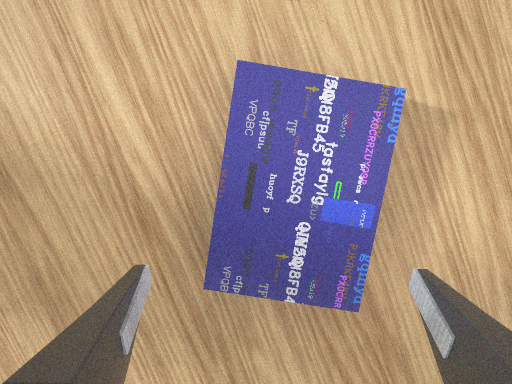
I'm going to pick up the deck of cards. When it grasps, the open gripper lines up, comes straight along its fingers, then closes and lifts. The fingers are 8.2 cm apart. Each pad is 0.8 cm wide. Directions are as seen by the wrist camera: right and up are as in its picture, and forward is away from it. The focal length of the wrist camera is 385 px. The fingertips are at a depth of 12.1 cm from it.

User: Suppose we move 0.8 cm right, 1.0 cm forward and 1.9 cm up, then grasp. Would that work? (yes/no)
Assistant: no
